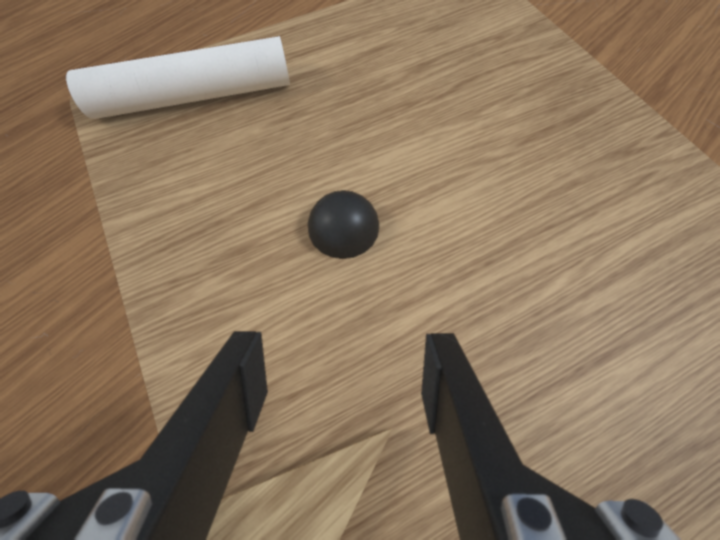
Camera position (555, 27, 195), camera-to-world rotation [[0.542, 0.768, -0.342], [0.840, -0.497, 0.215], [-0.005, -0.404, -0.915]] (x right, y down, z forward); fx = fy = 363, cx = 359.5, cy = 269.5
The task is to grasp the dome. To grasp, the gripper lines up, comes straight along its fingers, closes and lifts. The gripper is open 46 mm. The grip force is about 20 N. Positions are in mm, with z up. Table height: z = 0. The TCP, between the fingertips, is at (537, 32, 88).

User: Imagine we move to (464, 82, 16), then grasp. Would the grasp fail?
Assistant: Yes
